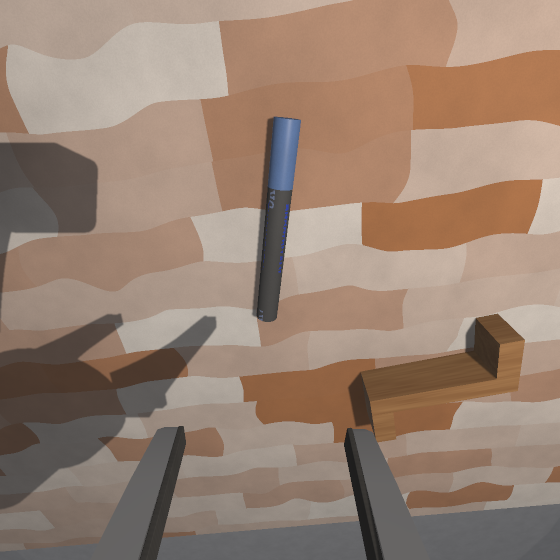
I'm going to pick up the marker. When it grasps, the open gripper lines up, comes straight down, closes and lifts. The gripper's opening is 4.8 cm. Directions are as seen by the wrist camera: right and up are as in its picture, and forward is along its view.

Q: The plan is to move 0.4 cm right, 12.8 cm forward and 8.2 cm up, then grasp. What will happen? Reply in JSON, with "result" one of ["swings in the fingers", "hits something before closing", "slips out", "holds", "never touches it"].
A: {"result": "holds"}

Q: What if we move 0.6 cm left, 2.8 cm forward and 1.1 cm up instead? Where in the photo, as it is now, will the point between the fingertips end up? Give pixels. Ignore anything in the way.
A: (252, 372)

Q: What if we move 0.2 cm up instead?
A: (265, 427)

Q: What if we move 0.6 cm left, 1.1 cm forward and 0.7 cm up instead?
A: (248, 398)

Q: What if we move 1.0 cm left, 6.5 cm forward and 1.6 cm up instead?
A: (250, 342)
